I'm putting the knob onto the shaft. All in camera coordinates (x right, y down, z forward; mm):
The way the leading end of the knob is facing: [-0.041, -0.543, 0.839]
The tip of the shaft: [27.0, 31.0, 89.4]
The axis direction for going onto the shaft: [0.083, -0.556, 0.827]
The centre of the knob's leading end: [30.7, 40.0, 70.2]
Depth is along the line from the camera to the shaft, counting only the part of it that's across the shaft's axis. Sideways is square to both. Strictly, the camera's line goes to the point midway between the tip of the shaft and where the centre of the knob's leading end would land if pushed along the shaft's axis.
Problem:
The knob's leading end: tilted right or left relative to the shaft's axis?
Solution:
Left
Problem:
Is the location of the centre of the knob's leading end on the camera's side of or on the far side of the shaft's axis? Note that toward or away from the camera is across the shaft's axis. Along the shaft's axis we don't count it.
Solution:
Camera's side
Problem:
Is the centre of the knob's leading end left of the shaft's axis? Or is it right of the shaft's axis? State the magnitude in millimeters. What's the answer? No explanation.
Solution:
Right, 6 mm
